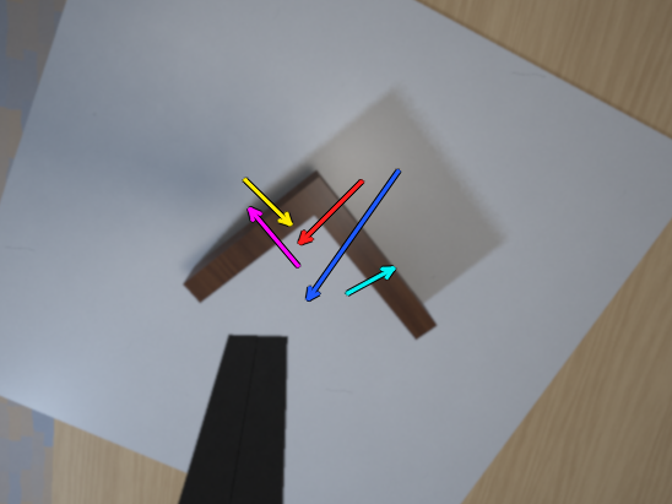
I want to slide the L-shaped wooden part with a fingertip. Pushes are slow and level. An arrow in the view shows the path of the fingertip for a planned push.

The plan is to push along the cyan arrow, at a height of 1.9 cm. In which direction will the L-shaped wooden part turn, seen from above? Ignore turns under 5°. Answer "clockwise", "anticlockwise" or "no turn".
anticlockwise
